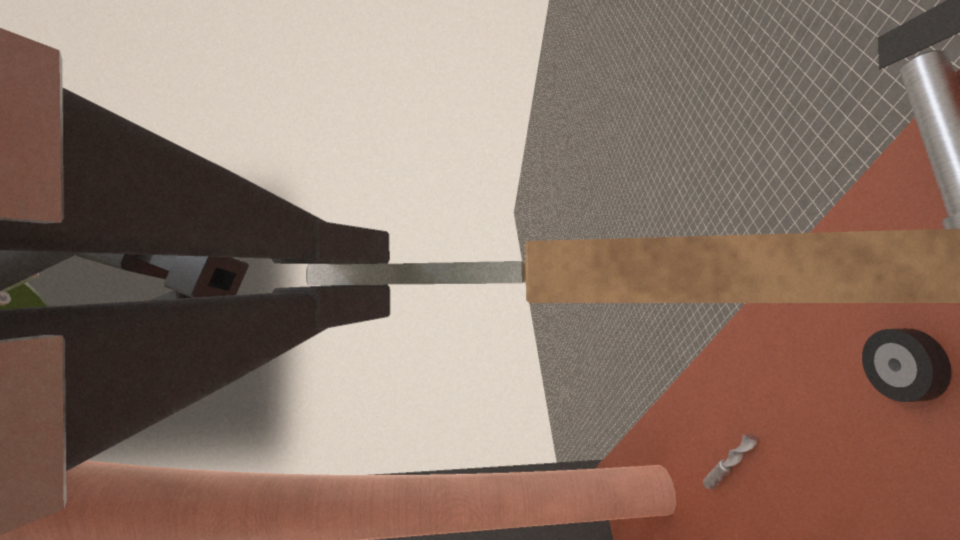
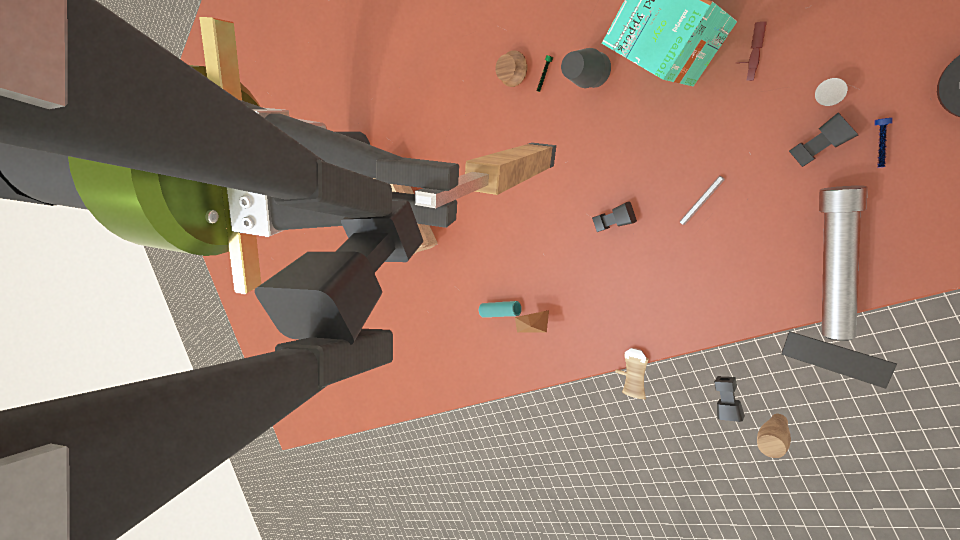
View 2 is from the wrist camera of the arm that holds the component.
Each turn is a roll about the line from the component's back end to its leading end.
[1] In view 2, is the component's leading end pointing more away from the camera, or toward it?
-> away
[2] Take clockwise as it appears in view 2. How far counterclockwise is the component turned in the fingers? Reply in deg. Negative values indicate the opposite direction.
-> -2
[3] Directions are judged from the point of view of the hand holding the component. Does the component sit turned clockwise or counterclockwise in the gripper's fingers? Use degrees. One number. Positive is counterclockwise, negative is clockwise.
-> -2
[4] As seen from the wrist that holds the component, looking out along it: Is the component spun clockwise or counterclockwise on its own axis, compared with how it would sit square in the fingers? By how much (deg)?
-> 2° clockwise
